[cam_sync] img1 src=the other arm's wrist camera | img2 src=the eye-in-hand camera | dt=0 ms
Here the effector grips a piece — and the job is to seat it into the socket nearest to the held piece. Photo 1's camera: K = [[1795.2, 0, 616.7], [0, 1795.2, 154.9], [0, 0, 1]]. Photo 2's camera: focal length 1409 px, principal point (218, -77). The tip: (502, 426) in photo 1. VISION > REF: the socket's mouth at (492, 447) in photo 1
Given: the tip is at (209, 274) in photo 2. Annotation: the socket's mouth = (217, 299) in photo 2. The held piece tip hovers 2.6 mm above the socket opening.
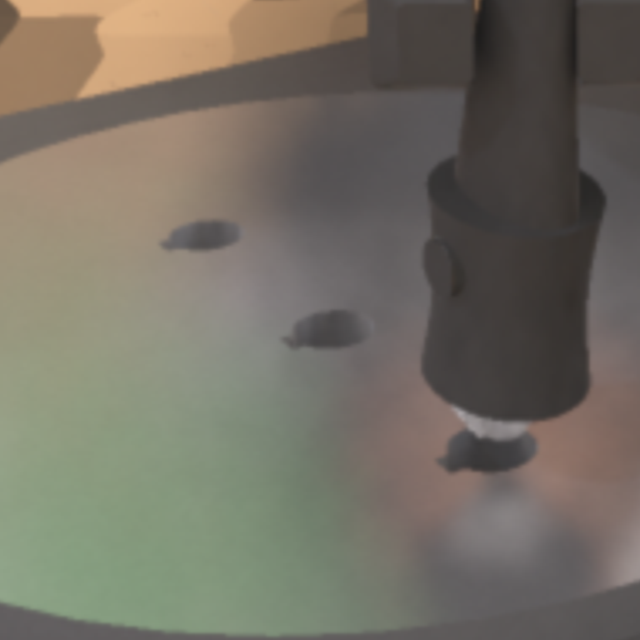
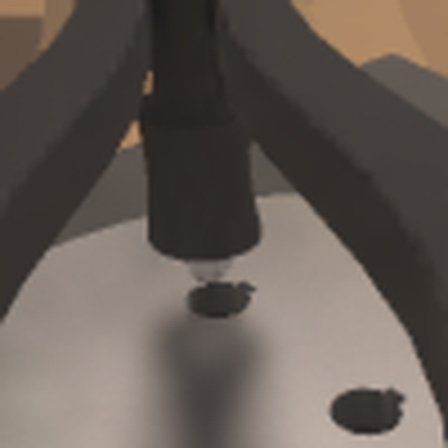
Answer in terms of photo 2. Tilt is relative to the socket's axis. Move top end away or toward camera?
toward

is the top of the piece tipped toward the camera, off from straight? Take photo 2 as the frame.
no

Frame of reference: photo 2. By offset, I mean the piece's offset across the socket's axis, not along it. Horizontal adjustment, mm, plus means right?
0.8 mm

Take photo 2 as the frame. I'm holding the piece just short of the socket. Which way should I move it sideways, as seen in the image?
Right.

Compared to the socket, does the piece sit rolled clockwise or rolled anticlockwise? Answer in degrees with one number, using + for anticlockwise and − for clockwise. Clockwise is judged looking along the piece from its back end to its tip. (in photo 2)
-3

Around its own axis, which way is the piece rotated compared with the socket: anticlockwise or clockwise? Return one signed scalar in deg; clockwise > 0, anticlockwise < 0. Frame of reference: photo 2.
3

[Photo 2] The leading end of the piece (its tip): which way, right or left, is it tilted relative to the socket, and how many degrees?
Right, 4°

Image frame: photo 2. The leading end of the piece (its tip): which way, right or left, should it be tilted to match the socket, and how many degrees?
Left, 4°
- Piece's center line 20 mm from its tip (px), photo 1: (516, 196)
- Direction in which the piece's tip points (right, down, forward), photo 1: [-0.08, 0.89, 0.44]
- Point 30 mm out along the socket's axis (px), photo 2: (210, 54)
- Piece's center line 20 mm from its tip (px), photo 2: (192, 108)
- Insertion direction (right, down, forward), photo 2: [0.03, 0.95, 0.32]
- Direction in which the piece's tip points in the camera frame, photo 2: [0.09, 0.96, 0.25]
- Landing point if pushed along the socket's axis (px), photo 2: (210, 294)
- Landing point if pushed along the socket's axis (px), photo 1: (502, 454)

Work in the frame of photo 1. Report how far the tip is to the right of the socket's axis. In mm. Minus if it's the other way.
0.8

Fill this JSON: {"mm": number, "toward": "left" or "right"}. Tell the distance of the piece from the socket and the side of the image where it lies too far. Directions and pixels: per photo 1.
{"mm": 0.8, "toward": "right"}

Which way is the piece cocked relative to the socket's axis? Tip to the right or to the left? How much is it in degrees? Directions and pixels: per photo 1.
4° left
